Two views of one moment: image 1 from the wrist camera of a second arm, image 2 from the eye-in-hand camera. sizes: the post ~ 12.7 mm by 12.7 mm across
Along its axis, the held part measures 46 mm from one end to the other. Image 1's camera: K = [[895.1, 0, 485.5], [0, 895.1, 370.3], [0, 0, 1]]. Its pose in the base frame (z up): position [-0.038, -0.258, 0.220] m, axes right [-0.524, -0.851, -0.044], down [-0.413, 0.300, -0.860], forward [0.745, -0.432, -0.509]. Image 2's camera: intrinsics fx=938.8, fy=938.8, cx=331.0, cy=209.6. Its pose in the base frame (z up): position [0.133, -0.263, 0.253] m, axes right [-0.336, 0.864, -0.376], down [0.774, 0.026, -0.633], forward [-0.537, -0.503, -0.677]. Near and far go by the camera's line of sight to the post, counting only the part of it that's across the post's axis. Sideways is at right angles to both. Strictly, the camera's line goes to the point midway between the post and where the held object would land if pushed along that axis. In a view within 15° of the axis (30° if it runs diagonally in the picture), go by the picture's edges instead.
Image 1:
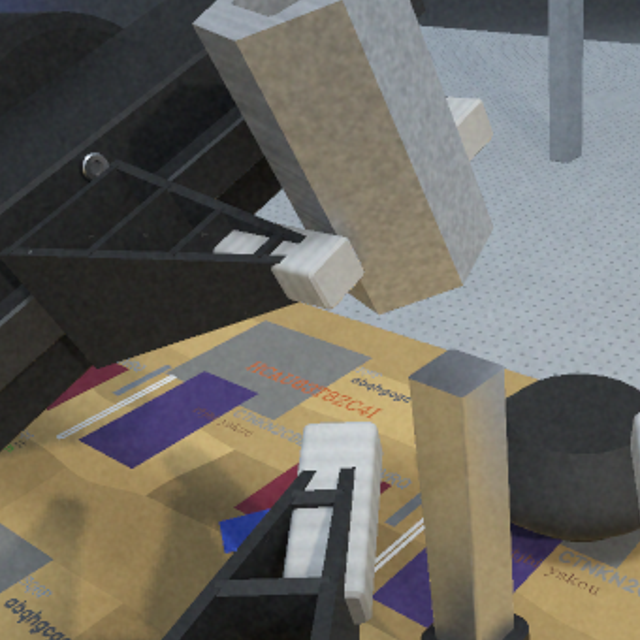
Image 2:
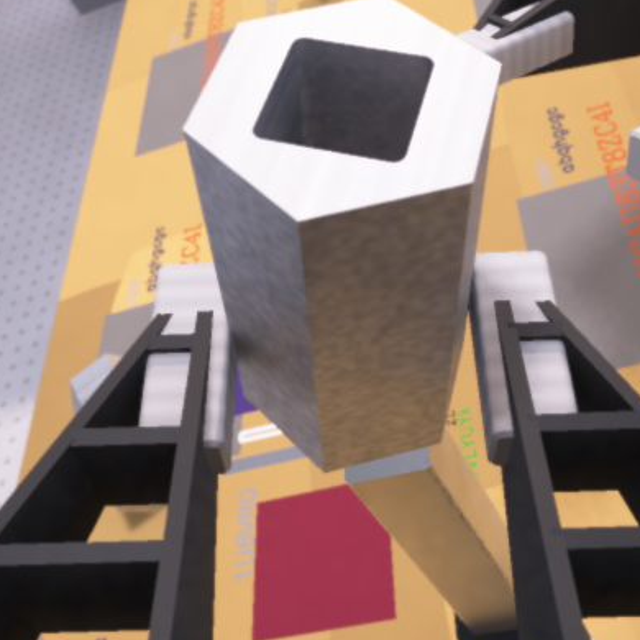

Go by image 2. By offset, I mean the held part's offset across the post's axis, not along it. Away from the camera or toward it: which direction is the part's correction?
Away from the camera.
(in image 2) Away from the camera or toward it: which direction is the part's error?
Toward the camera.
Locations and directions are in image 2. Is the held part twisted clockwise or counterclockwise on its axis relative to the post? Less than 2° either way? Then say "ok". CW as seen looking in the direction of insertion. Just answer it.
Clockwise
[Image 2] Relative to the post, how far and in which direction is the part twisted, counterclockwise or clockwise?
It's twisted 17° clockwise.
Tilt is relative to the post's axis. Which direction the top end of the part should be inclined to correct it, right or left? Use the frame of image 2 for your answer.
It should be inclined to the left.
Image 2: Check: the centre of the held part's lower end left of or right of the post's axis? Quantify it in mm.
1.8 mm right
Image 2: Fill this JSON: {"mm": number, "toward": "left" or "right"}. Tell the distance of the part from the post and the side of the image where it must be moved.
{"mm": 1.8, "toward": "left"}
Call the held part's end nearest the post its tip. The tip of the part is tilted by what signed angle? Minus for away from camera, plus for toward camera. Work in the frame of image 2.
-13°
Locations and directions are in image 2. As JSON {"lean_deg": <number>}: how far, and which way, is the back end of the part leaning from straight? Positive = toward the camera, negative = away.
{"lean_deg": 13}
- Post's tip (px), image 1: (456, 371)
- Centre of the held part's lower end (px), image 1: (414, 257)
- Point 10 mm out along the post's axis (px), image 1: (453, 322)
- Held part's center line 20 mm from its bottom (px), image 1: (367, 155)
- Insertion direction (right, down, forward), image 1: [0.04, 0.86, 0.51]
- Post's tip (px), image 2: (385, 435)
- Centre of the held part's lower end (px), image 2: (355, 369)
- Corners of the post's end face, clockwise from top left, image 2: (343, 405), (424, 388), (431, 468), (344, 484)
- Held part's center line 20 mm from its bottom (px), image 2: (352, 275)
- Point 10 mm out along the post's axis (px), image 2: (360, 401)
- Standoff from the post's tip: 22.8 mm
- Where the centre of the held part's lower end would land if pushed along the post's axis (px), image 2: (414, 454)
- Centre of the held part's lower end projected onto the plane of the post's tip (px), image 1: (425, 375)
